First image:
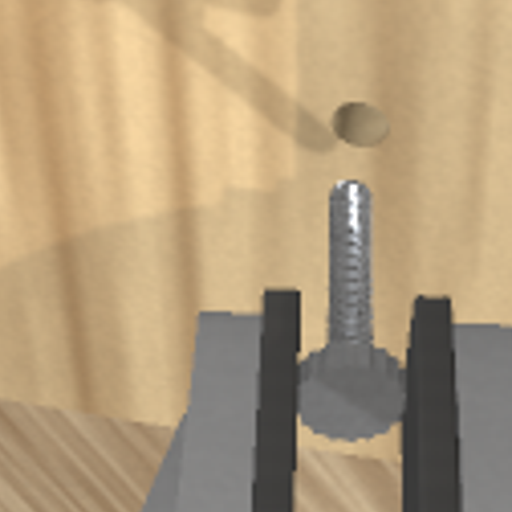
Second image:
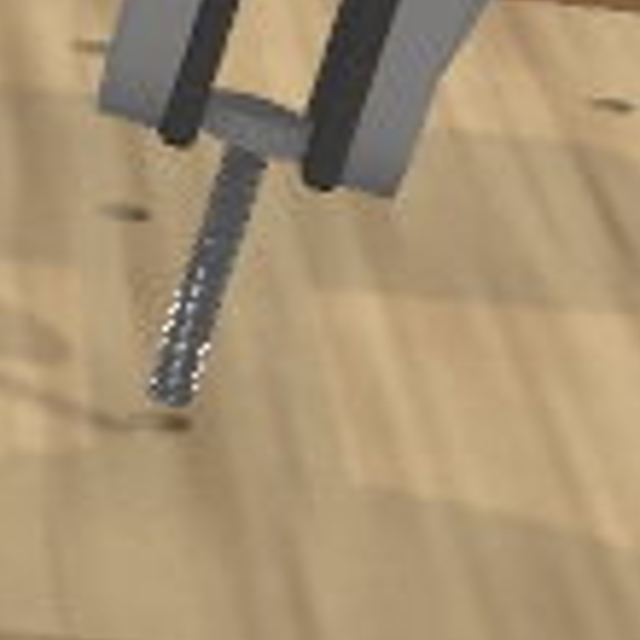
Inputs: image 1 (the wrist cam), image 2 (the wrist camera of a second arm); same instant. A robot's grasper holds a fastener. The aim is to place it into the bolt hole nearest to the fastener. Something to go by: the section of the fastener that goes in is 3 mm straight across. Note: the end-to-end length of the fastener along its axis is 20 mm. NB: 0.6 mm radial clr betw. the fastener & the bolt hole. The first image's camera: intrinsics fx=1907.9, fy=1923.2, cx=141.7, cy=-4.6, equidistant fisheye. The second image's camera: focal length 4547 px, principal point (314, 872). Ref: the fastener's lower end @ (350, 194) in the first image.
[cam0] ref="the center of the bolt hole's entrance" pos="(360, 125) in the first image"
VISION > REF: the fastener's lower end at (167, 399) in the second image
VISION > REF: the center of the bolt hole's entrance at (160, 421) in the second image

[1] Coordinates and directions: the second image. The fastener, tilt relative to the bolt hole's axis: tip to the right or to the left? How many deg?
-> 10 deg left
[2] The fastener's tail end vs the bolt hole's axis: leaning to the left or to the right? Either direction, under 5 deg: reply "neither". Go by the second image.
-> right
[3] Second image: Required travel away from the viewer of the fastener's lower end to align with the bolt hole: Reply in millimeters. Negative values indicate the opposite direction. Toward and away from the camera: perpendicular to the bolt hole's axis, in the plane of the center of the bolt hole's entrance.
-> 4
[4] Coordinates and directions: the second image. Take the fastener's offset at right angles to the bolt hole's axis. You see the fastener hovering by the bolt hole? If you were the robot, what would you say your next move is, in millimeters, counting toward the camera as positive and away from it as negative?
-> -4 mm
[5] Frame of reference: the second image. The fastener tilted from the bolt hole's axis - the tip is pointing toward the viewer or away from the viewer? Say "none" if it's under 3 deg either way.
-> toward
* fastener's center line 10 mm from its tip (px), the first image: (350, 295)
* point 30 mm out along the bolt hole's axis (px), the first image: (271, 462)
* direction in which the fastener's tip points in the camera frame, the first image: [0.08, -0.58, 0.81]
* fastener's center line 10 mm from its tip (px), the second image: (214, 253)
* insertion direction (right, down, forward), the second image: [-0.14, 0.89, 0.43]
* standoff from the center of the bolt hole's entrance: 3 mm
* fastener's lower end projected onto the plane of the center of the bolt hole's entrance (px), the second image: (161, 443)
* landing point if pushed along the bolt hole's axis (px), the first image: (358, 165)
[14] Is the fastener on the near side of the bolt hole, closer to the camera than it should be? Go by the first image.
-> No
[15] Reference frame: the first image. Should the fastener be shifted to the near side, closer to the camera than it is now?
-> Yes
